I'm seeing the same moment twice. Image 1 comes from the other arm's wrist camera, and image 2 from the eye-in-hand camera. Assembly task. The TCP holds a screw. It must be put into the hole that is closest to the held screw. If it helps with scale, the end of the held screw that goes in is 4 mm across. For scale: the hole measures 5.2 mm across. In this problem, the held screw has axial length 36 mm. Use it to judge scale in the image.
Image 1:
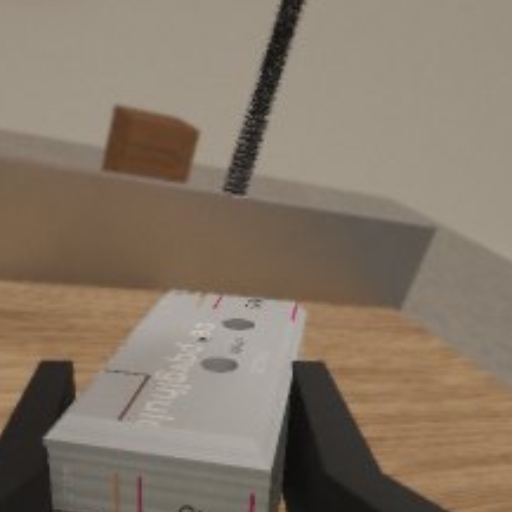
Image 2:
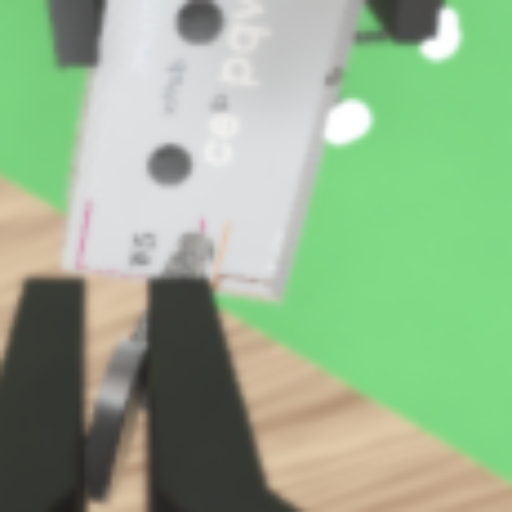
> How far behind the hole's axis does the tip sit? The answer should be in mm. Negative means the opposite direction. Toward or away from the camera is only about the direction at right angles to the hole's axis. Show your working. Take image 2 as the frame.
Image 2: tip at [196, 247], hole at [169, 165]
Image 1: tip at [233, 194], hole at [238, 324]
Let g be the gap along the axis, d the offset away from image 2's camera, and s the offset to the right in image 2
s ≈ 1.9 mm
In image 2 it looks 8.1 mm out along the axis: 0.41 g + 0.91 d - 0.01 s = 8.1
In image 1 it looks 18.8 mm out along the axis: 0.94 g + 0.34 d - 0.05 s = 18.8
Solving: g = 20.2 mm, d = -0.2 mm
=> -0.2

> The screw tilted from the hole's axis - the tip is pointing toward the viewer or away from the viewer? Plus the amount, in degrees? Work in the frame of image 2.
Away, 3°

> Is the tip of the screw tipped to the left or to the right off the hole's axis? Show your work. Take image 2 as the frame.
Tip at [196, 247]
30 mm back along its center line: [120, 411]
If it were straight, that would be at [215, 425]
The difference has a component of 93.2 px to the left
At about 12.71 px/mm, that's 93.2 / 12.71 = 7.3 mm
Its back end leans asin(7.3 / 30) = 14° that way, so its tip points to the right
=> Right
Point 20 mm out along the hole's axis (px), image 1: [246, 195]
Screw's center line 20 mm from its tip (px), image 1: [278, 47]
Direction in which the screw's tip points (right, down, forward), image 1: [-0.27, 0.85, 0.45]
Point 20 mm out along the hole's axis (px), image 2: [176, 249]
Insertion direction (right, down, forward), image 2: [0.03, -0.52, 0.85]
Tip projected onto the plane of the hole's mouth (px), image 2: [186, 163]
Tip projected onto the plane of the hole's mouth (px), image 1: [226, 324]

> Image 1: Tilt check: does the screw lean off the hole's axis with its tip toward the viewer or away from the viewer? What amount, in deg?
Away, 1°
